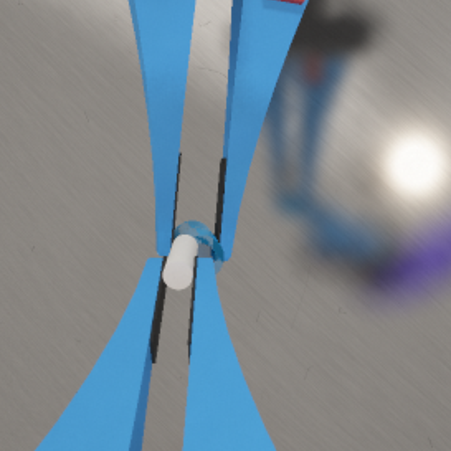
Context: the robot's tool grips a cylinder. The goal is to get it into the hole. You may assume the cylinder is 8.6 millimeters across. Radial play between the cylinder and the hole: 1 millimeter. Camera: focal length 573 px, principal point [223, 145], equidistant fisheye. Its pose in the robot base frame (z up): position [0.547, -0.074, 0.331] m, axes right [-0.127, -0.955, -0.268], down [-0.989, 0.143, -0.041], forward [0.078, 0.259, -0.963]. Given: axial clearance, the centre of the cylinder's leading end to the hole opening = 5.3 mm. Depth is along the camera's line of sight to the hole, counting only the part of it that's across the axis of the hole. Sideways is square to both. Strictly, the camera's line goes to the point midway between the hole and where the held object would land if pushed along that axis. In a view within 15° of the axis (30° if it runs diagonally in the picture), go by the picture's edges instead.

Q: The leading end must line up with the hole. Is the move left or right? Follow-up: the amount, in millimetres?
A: Right, 3.1 mm
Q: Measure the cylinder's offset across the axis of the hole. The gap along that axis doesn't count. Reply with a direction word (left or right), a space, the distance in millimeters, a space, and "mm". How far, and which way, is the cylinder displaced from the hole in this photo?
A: left 3.1 mm
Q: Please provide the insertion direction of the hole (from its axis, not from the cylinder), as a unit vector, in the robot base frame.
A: [0.19, 0.42, -0.89]
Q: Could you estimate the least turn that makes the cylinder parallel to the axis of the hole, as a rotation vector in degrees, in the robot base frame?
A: [11, -2, 2]
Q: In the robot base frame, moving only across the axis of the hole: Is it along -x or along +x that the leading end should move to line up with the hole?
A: -x
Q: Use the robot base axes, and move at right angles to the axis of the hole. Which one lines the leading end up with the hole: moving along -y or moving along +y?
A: -y
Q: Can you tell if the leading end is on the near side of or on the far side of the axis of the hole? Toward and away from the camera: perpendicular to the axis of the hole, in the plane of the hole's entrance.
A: Near side
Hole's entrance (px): [200, 258]
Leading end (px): [185, 246]
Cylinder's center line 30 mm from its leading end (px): [177, 274]
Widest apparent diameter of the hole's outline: 30 px
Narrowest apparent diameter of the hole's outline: 28 px
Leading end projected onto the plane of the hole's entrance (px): [183, 242]
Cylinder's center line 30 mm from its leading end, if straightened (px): [198, 274]
